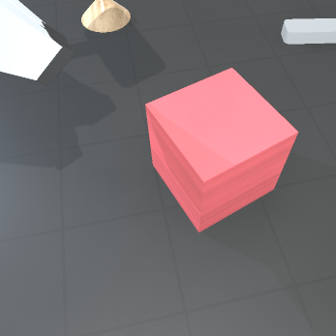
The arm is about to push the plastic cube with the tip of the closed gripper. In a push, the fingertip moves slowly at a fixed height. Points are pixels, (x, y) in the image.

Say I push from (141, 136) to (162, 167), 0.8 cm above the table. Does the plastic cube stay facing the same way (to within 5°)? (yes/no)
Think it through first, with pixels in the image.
In the image, it goes mostly down.
The center of mass is at (215, 150). Projected to the push's height, it's at (212, 169).
The push's line passes left of the center of mass.
Pushing down, left of the center of mass, turns it counterclockwise.
Answer: no
